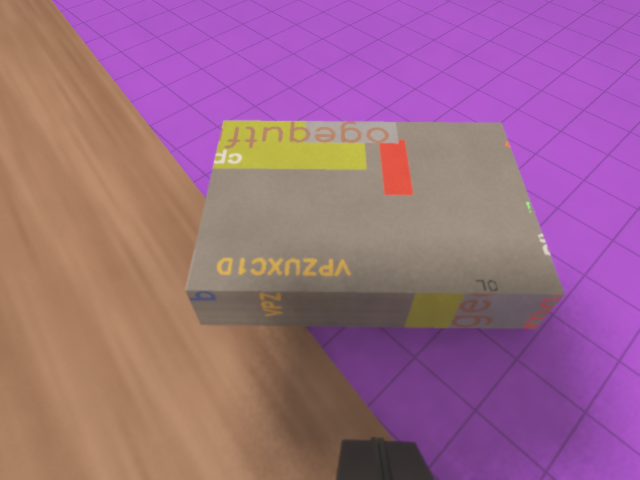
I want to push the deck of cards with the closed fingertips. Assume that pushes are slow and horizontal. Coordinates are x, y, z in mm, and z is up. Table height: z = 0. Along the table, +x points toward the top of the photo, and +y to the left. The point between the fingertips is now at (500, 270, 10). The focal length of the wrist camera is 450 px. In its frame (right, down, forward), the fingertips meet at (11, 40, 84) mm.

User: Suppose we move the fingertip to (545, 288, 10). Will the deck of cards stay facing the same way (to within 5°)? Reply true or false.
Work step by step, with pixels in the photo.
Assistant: The push goes from (376, 455) to (287, 260).
In the photo, it goes mostly up.
The center of mass is at (364, 214). Projected to the push's height, it's at (365, 209).
The push's line passes left of the center of mass.
Pushing up, left of the center of mass, turns it clockwise.
Answer: false
